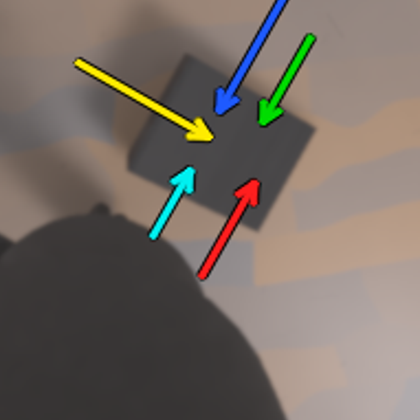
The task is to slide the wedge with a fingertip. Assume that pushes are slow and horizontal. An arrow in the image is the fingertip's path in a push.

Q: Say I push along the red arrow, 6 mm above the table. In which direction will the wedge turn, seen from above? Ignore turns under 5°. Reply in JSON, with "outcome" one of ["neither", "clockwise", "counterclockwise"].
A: {"outcome": "counterclockwise"}
